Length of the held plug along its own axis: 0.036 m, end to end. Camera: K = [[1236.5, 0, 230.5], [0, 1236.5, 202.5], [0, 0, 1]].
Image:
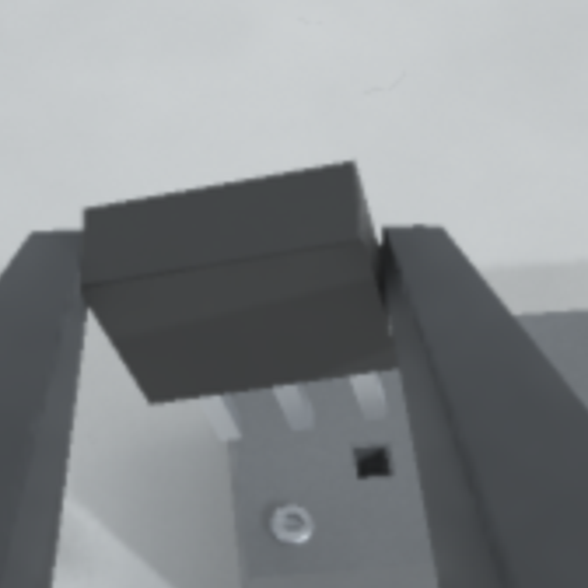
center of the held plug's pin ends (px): (302,419)
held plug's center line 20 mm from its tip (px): (260,323)
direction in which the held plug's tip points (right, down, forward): [0.25, 0.60, 0.76]
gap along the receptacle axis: 12 mm
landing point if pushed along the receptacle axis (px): (298,473)
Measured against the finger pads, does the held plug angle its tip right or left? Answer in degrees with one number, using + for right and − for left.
+14
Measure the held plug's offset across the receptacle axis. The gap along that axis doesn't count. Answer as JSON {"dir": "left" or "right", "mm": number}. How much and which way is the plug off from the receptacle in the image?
{"dir": "left", "mm": 16}
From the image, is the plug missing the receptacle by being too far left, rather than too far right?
Yes
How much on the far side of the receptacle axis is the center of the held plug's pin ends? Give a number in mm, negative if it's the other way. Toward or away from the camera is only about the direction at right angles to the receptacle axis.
-6
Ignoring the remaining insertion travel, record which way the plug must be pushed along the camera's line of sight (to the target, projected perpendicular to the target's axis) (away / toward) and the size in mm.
Away, 6 mm
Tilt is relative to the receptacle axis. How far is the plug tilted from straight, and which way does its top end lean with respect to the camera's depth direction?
5 degrees, top end toward the camera
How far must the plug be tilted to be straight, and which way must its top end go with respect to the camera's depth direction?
5 degrees, top end away from the camera
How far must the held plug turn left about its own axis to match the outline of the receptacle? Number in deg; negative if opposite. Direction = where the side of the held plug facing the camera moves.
-4
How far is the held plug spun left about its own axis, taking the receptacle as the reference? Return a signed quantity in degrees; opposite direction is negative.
+4
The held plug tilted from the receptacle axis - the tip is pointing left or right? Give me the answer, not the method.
right
